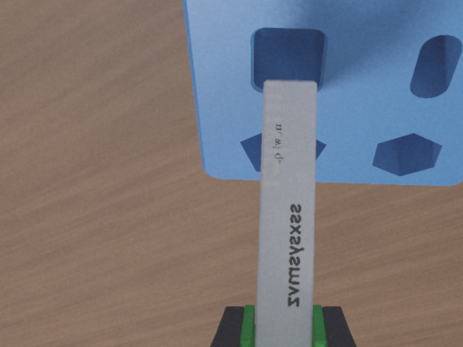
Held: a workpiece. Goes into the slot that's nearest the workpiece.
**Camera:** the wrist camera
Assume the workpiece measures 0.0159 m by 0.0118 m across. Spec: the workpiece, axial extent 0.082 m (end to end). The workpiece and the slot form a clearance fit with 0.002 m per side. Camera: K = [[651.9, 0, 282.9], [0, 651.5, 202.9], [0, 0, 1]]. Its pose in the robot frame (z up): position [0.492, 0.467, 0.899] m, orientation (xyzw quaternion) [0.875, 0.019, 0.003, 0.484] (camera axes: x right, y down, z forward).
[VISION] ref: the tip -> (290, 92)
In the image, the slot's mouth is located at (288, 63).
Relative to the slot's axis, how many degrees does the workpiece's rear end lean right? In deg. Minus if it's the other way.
-1
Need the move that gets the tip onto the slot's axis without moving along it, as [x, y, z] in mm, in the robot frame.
[-0.8, 3.9, 0.0]
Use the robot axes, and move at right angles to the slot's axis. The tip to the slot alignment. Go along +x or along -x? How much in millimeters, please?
-x, 1 mm
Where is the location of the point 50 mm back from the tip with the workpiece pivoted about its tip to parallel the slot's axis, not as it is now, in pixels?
(288, 290)
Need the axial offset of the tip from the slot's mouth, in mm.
5 mm
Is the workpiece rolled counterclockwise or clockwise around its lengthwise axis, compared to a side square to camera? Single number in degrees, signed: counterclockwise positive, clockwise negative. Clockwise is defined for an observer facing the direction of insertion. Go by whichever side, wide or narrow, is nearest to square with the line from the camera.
1
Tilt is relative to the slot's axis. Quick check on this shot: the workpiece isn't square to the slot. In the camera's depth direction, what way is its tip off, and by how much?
Toward the camera, 21°
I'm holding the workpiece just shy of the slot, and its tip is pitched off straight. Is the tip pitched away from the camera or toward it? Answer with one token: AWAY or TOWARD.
TOWARD
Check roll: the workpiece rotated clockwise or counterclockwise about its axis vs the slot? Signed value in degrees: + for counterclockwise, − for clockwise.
2
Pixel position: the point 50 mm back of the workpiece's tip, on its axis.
(284, 310)
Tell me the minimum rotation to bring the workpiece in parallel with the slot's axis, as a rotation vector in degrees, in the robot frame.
[-21, 0, 0]
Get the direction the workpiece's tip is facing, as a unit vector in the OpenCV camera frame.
[0.03, -0.98, 0.20]
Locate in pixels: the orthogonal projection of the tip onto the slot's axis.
(287, 80)
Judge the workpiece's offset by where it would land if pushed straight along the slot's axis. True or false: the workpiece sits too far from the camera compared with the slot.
True
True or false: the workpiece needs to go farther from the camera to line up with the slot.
False
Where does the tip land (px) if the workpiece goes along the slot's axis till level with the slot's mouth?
(290, 75)
